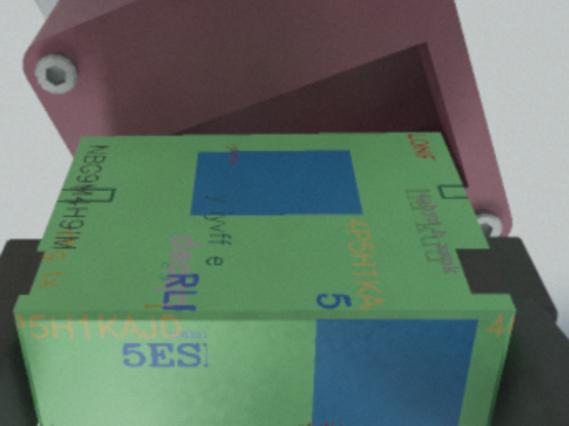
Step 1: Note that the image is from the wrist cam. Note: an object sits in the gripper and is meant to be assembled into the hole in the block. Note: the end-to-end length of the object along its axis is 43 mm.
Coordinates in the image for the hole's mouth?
[289, 172]

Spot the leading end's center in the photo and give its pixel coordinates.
[259, 208]

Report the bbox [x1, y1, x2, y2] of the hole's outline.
[109, 41, 469, 279]

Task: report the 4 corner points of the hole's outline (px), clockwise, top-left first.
[109, 157], [426, 41], [469, 187], [178, 279]

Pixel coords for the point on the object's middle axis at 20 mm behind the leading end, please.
[260, 285]

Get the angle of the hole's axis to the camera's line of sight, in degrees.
30

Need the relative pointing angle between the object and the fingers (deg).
0

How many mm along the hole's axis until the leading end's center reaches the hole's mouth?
9 mm

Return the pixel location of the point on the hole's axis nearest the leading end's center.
[292, 201]

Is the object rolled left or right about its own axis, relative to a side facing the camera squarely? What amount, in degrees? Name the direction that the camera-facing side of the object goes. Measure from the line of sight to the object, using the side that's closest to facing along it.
0°

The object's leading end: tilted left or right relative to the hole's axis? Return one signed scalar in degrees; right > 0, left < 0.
0

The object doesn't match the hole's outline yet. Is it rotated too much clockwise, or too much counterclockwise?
It's rotated too much clockwise.

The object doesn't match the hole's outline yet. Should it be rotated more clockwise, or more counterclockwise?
It should be rotated more counterclockwise.

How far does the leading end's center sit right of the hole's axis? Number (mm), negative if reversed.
-5

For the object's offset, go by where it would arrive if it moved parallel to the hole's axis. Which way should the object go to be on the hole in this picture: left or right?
right

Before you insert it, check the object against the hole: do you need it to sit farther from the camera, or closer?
Closer

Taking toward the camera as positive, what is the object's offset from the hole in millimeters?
-1 mm
